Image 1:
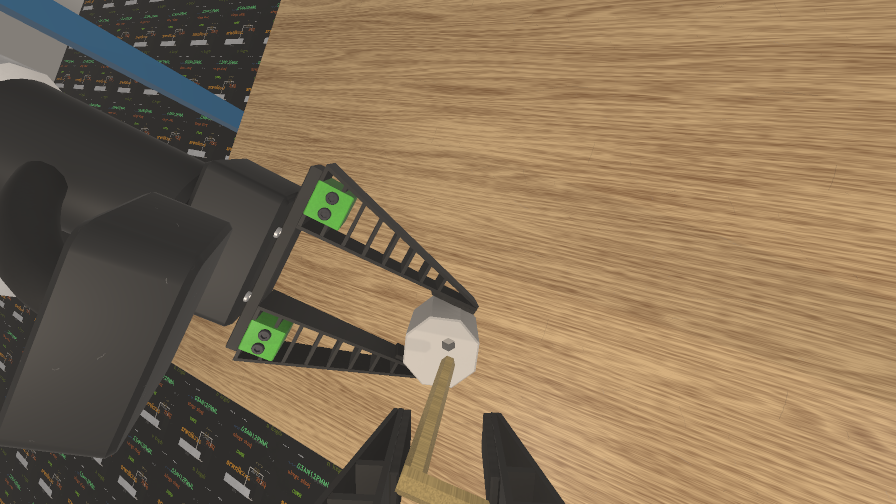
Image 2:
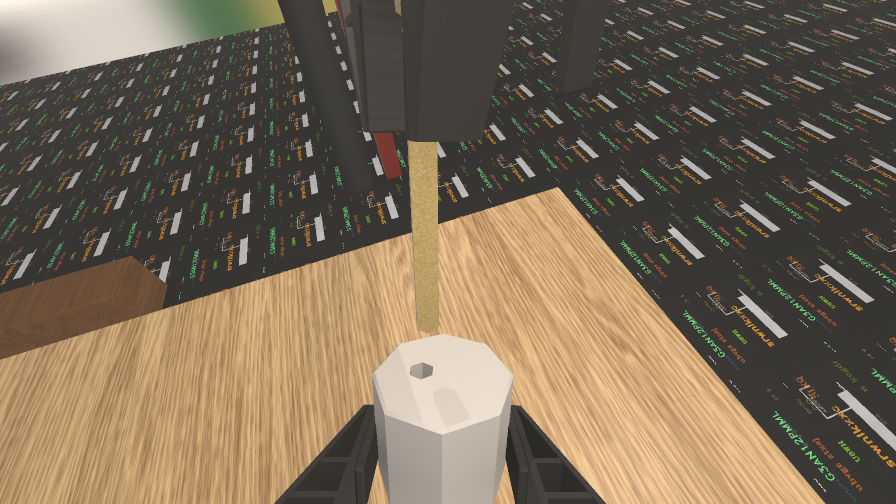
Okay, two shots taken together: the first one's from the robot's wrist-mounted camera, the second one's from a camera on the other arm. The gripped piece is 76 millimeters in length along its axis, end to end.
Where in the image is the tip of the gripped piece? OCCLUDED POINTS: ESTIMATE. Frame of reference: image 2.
(427, 326)

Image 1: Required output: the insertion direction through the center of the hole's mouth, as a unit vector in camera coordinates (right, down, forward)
[0.02, -0.19, 0.98]

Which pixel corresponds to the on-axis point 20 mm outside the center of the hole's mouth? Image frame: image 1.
(447, 365)

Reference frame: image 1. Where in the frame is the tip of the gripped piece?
(448, 362)

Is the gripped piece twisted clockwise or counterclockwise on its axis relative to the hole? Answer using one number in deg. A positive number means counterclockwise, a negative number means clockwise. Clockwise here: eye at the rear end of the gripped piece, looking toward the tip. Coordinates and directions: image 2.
+10

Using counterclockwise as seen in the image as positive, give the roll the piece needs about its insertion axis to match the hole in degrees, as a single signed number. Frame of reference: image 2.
-10

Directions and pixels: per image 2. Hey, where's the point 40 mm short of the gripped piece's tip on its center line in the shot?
(423, 178)

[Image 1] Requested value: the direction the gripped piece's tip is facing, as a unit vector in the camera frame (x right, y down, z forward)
[0.13, -0.11, 0.99]

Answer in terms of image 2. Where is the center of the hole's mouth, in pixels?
(421, 370)

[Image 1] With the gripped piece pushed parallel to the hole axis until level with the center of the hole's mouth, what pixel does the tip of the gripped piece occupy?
(448, 348)

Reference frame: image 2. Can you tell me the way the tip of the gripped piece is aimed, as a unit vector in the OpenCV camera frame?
[0.00, 0.88, 0.48]

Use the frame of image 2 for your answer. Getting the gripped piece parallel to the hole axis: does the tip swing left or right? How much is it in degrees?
left, 1 degree

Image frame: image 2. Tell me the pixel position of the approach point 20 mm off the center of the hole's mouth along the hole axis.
(420, 306)

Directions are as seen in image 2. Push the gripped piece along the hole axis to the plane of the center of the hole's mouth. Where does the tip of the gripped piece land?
(427, 367)

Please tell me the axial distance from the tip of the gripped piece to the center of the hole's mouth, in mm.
13.4 mm

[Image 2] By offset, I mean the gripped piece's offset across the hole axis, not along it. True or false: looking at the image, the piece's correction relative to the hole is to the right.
False

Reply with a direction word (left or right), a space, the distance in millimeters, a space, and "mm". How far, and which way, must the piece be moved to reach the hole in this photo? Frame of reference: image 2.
left 1.8 mm

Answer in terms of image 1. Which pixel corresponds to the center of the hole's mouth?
(448, 344)

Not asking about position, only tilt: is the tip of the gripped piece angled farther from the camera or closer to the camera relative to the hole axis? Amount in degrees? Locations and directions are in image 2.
farther, 7 degrees

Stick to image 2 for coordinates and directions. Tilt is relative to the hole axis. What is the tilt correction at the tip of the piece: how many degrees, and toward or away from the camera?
7° toward the camera
